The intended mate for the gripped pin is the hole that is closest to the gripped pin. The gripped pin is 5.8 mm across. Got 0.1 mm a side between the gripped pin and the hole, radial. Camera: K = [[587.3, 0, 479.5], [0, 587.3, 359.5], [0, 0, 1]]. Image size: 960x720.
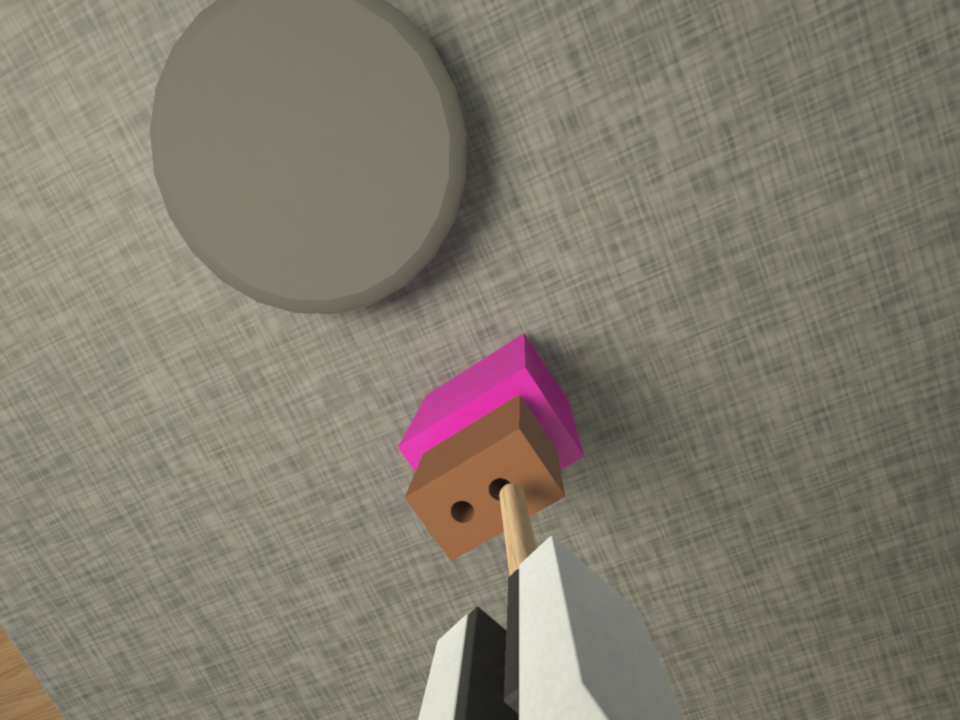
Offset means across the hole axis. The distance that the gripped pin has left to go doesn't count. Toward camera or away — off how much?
1 mm toward the camera.

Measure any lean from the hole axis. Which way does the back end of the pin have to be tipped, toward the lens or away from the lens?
Away from the lens

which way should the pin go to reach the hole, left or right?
left

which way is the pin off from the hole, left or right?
right

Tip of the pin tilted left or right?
Left

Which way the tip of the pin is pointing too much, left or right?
It points too much to the left.

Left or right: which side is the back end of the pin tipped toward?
Right
